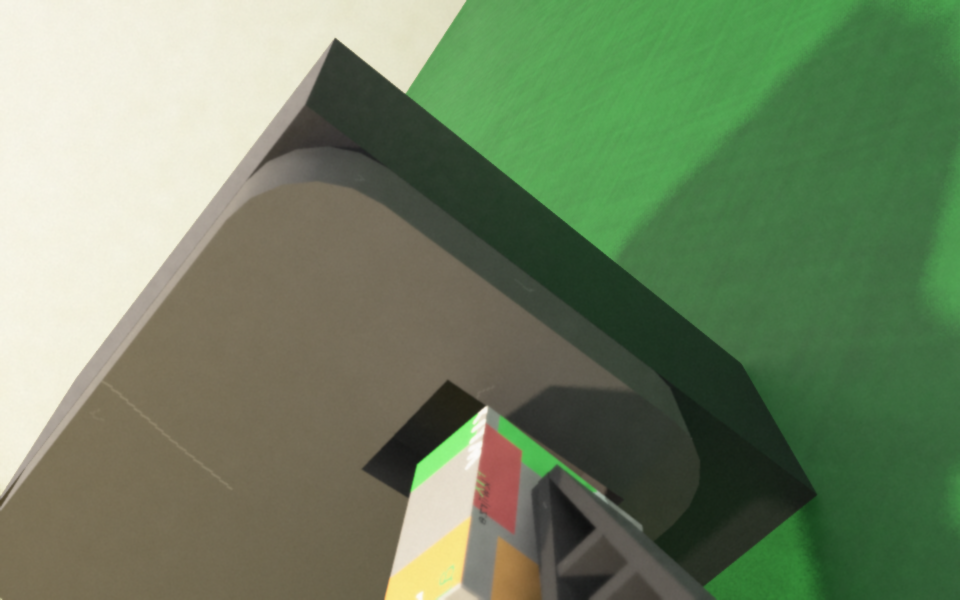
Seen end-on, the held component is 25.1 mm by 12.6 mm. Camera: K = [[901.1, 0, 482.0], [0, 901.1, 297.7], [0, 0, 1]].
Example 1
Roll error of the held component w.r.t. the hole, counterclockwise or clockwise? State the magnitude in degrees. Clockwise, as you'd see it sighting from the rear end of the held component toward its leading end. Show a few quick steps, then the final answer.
Across its leading end, its midline runs from (452, 434) to (604, 549)
Matched to the hole, that would run from (450, 435) to (606, 548)
So it's rolled about 1° clockwise
Final answer: Clockwise, 1°

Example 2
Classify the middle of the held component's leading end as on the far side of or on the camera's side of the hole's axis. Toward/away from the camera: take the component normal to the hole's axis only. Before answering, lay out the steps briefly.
Leading end at (530, 494), hole at (495, 484)
Gap along the axis ≈ 4.5 mm
Pushed straight in, it lands at (527, 470)
Its miss has a component of 10.6 px towards the camera
Scale that way ≈ 6.32 px/mm
Offset = 10.6 / 6.32 = 1.7 mm
Final answer: Camera's side

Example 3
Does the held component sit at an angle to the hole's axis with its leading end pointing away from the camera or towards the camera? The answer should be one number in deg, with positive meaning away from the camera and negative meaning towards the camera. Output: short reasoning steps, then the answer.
Leading end at (530, 494)
10 mm back along its center line: (525, 556)
If it were straight, that would be at (539, 553)
The difference has a component of 2.1 px away from the camera
At about 6.78 px/mm, that's 2.1 / 6.78 = 0.3 mm
Its rear end leans asin(0.3 / 10) = 2° that way, so its leading end points towards the camera
Final answer: -2

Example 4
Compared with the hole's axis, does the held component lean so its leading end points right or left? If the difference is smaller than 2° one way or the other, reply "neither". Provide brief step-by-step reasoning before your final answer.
Leading end at (530, 494)
10 mm back along its center line: (525, 556)
If it were straight, that would be at (539, 553)
The difference has a component of 14.0 px left
At about 9.05 px/mm, that's 14.0 / 9.05 = 1.5 mm
Its rear end leans asin(1.5 / 10) = 9° that way, so its leading end points right
Final answer: Right
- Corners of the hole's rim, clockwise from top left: (447, 379), (624, 499), (536, 576), (360, 469)
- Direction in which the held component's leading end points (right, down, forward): [0.10, -0.50, 0.86]
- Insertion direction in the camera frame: [-0.05, -0.46, 0.88]
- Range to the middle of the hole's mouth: 11.6 cm
